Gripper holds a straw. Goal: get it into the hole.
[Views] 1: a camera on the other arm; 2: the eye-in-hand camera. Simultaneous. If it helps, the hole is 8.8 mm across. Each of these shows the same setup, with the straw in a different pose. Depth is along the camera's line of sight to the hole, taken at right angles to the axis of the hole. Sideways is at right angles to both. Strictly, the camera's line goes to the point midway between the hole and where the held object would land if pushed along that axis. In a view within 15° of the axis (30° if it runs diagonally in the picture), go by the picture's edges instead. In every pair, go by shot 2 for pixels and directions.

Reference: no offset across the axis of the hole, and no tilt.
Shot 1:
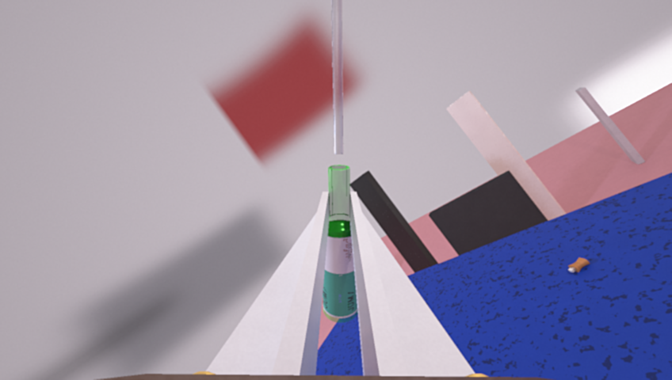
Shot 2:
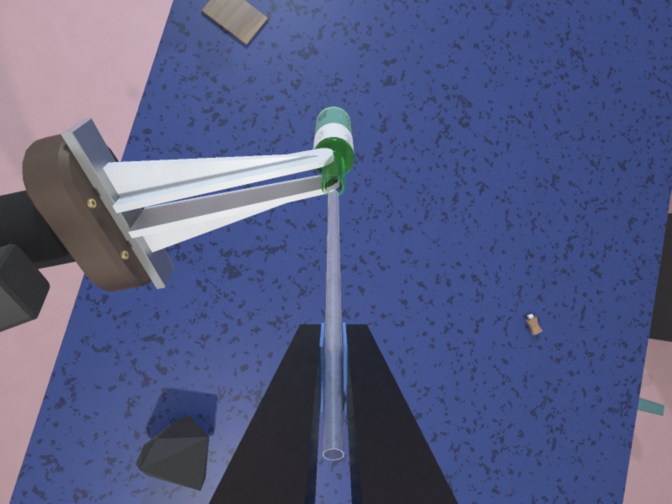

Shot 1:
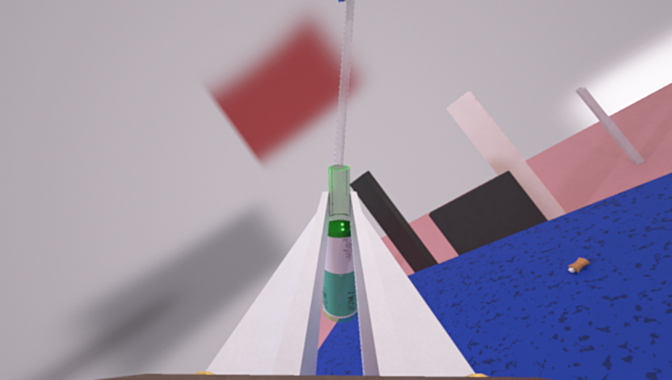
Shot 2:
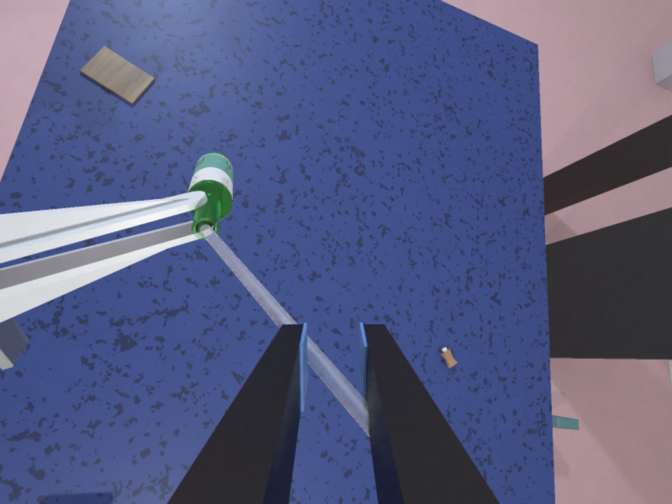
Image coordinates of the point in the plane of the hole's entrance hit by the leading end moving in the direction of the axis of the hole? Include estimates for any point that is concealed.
[205, 228]

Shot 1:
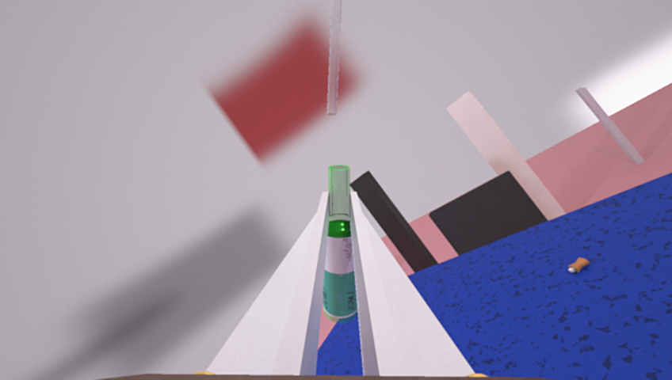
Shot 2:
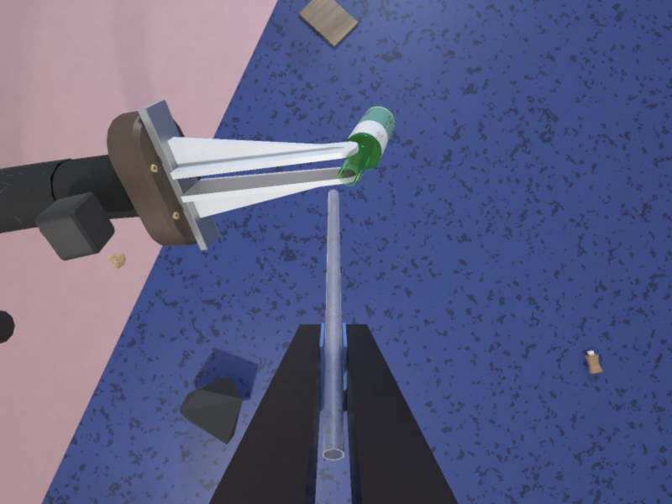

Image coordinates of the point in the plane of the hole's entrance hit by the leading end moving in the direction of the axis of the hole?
[346, 170]

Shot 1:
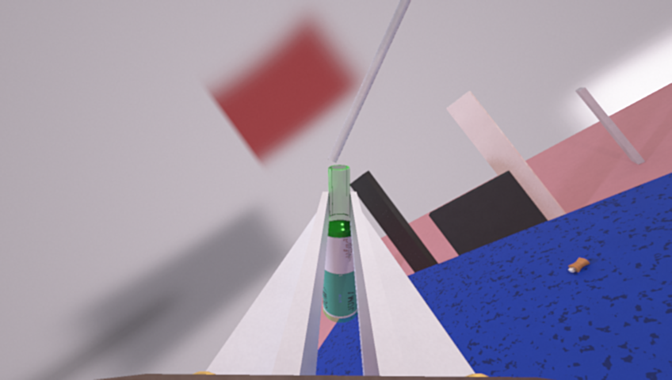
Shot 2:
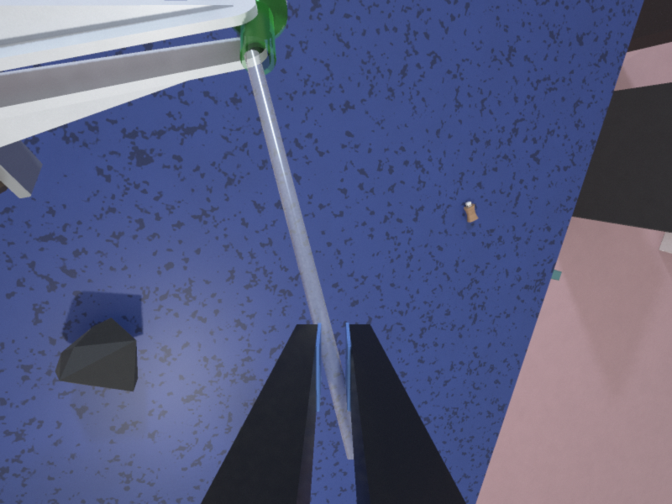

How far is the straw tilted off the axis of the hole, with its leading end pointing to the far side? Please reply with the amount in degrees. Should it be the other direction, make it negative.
-24

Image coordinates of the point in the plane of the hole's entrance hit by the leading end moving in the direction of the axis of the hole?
[251, 49]
